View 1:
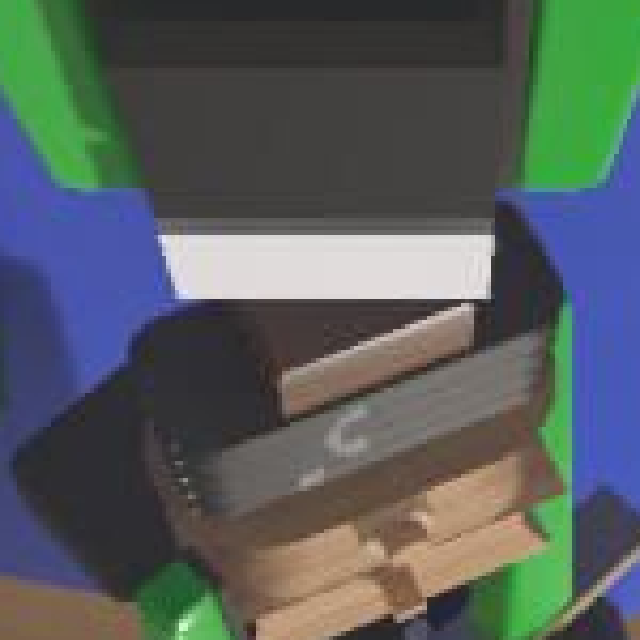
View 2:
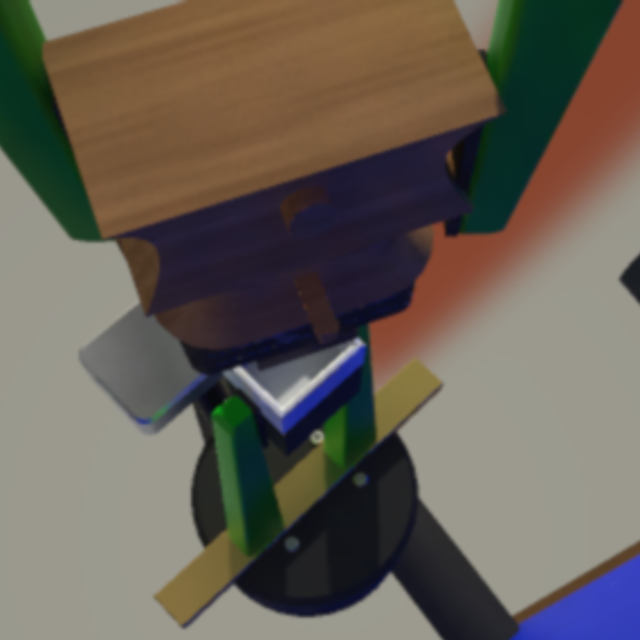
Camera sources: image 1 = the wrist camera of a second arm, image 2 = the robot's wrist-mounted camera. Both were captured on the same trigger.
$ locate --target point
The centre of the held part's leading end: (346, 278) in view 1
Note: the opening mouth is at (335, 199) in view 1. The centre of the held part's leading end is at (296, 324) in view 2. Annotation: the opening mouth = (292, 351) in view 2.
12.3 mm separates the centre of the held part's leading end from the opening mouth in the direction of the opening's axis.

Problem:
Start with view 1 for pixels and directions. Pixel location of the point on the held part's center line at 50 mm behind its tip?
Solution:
(359, 521)

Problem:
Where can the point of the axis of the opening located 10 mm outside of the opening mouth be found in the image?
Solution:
(344, 279)

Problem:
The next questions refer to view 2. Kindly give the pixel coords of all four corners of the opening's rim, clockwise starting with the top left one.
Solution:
(233, 358), (302, 299), (350, 344), (281, 405)

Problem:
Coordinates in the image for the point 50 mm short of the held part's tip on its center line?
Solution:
(272, 92)

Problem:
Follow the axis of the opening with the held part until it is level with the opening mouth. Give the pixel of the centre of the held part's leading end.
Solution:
(298, 357)

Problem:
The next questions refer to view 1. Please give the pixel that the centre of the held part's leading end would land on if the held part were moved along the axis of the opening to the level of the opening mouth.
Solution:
(337, 179)

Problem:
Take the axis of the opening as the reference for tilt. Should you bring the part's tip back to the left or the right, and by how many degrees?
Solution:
The left, 2°

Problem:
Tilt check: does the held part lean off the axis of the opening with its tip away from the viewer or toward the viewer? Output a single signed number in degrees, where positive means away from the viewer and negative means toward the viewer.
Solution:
-1

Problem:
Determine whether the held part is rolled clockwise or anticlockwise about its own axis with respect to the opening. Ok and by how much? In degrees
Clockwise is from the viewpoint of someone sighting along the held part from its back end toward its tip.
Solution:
Clockwise, 24 degrees

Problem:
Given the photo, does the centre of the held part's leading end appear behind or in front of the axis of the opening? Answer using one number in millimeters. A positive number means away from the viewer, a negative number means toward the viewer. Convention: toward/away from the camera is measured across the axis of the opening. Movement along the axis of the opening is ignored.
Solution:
+1.8

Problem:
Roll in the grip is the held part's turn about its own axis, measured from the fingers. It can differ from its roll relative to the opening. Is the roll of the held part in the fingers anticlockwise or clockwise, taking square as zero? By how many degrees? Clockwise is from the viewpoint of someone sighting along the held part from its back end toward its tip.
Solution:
Anticlockwise, 19 degrees
